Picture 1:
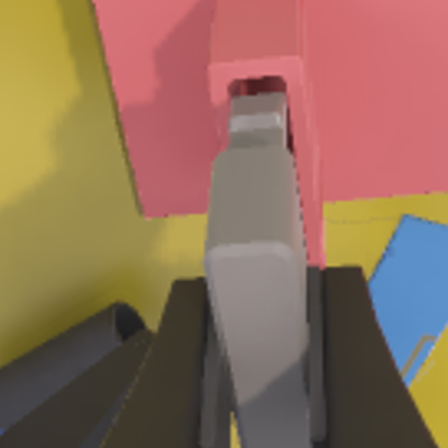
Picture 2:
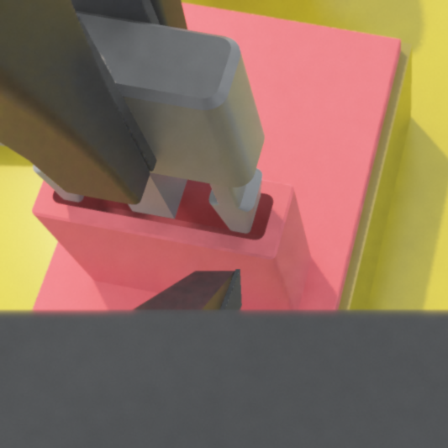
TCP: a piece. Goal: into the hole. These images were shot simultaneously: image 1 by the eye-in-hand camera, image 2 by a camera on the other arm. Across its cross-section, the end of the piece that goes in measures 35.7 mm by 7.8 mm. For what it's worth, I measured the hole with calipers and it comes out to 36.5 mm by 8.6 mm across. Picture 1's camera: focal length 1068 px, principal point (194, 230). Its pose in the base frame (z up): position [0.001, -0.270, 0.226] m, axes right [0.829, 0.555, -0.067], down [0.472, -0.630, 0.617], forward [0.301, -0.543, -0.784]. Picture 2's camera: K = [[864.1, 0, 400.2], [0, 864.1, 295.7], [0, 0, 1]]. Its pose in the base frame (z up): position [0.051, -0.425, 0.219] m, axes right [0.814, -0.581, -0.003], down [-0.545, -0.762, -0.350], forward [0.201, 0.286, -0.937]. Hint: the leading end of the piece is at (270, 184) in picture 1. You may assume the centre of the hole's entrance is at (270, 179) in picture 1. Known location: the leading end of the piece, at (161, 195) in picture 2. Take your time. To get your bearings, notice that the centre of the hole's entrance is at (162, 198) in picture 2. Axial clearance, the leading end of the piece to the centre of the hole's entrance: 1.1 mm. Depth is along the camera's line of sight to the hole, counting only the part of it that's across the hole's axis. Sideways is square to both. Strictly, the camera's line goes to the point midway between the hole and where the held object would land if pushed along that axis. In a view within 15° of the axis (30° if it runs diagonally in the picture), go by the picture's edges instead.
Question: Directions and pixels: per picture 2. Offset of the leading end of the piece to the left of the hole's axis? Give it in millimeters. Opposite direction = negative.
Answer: -0.1
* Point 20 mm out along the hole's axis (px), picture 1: (268, 262)
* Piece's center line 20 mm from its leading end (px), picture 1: (268, 267)
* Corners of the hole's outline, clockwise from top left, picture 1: (226, 80), (284, 74), (309, 266), (257, 271)
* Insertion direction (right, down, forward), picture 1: [0.07, -0.62, 0.78]
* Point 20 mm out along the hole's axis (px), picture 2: (126, 135)
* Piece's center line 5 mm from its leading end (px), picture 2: (153, 180)
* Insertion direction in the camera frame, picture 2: [0.00, 0.35, 0.94]
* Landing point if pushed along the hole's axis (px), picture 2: (163, 198)
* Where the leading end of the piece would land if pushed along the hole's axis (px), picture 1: (270, 179)
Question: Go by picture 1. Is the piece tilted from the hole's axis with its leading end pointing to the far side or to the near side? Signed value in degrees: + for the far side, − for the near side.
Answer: 0.0
